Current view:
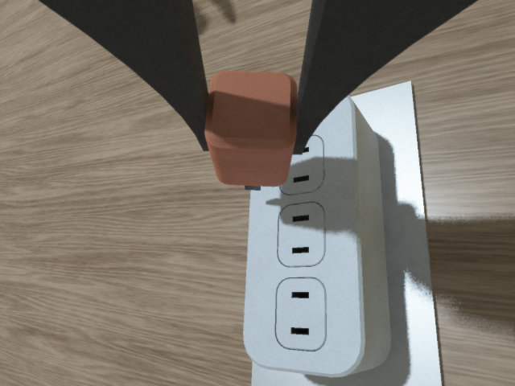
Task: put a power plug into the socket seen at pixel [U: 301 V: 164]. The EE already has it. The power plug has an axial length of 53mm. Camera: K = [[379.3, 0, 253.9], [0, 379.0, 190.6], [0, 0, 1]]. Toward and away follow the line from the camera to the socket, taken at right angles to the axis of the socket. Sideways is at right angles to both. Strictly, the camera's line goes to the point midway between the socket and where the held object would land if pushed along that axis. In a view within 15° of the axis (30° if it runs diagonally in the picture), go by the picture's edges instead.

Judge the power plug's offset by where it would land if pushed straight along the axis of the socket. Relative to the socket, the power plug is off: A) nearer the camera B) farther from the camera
B

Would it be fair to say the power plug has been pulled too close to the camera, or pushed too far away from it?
pushed

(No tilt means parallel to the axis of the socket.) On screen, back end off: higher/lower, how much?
Higher, 20°

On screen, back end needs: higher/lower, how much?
Lower, 20°

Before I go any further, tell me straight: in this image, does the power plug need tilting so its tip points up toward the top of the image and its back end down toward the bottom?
Yes

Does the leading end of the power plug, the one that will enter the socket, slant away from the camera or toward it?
away

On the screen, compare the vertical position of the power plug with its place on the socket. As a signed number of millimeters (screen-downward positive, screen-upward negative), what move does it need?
-14.5 mm
